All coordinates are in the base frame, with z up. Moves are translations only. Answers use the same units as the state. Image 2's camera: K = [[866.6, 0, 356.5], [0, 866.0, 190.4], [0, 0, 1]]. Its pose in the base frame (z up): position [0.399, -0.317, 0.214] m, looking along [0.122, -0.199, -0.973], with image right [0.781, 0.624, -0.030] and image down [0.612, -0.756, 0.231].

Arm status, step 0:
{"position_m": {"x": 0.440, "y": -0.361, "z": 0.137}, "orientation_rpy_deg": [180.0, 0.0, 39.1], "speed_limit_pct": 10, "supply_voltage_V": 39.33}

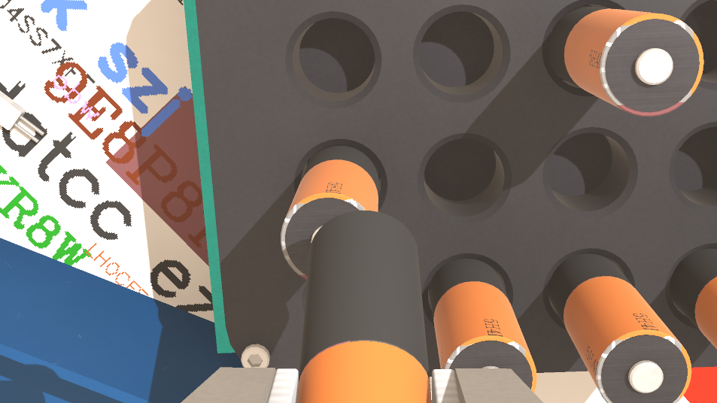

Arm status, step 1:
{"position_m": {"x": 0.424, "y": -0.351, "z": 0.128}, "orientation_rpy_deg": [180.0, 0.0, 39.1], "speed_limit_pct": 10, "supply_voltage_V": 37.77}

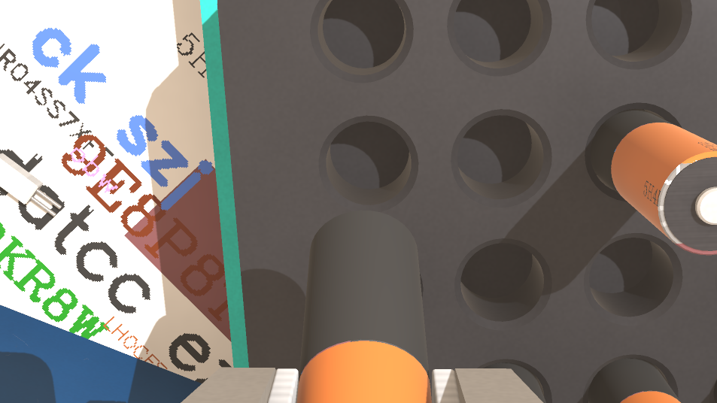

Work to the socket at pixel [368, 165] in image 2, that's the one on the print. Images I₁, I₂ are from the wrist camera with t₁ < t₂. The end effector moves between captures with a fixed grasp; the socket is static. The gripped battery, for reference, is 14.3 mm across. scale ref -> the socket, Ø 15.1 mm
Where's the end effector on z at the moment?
0.128
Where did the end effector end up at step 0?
{"x": 0.440, "y": -0.361, "z": 0.137}
